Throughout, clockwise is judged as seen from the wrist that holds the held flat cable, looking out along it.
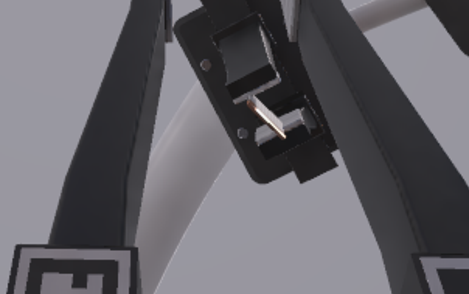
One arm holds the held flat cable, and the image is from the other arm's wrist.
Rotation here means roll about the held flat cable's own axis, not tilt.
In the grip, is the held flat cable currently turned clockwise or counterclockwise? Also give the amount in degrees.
18.3 degrees clockwise
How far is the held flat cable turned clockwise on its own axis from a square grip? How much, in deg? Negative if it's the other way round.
18.3
